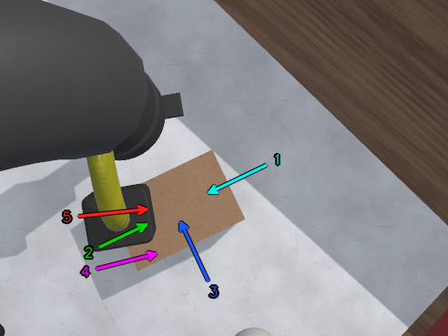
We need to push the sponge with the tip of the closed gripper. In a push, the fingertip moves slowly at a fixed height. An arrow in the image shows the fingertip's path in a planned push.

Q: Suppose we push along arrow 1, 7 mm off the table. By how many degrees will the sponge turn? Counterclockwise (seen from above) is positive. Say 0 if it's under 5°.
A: 0
